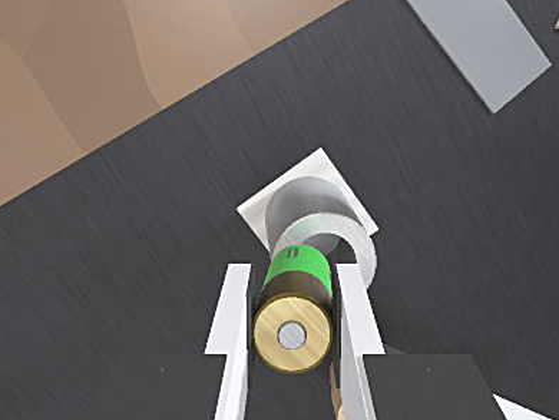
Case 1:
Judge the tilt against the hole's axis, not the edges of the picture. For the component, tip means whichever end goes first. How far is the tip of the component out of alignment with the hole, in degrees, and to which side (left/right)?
4 degrees, right
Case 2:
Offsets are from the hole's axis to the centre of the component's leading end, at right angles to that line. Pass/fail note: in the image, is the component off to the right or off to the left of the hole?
Off to the left
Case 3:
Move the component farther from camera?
Yes
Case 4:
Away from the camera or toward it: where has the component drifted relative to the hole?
Toward it
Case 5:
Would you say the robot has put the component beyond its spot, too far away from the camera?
No
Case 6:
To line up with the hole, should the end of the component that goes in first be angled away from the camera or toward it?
toward
